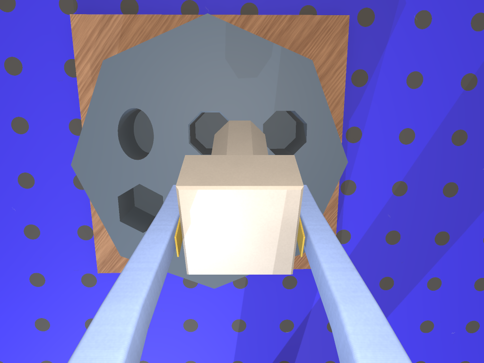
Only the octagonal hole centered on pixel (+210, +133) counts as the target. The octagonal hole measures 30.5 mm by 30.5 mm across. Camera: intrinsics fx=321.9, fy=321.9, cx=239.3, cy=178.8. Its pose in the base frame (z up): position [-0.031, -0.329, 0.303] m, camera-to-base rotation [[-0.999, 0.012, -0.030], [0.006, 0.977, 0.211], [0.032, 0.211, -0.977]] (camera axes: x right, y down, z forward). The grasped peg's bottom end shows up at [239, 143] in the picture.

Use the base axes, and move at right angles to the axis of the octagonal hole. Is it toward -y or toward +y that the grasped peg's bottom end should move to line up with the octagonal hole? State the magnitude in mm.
3 mm -y

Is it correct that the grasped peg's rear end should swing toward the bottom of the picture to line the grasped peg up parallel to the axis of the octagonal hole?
No

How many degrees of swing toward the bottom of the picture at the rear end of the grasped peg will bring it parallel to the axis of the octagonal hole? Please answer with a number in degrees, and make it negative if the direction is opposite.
-19.9

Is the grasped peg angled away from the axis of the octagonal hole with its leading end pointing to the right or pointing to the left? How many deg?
1.7° right

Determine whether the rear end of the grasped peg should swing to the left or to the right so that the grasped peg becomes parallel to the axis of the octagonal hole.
Right

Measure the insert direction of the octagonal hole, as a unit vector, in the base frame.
[0.00, 0.00, -1.00]

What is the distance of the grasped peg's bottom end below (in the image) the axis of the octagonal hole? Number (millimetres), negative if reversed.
3

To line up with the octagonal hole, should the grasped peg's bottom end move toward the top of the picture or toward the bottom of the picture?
Up

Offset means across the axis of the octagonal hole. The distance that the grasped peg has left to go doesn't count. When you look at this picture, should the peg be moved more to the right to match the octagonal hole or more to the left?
left

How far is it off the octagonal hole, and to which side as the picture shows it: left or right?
20 mm to the right

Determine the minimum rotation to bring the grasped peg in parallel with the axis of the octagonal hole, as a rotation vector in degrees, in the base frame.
[20, -2, 0]

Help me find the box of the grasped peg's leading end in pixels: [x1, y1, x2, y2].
[216, 121, 263, 163]

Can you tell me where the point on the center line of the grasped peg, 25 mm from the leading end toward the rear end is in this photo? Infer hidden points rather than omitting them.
[239, 163]

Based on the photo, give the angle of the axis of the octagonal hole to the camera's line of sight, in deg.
5.3

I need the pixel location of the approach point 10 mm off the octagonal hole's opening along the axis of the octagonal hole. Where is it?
[210, 134]

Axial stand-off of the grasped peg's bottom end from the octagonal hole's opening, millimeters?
Unclear from nearly end-on: roughly 19 to 44 mm. A look from the side would help.

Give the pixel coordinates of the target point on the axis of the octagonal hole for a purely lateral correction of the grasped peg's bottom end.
[207, 138]

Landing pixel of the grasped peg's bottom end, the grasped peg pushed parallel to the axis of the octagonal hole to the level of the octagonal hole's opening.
[237, 137]
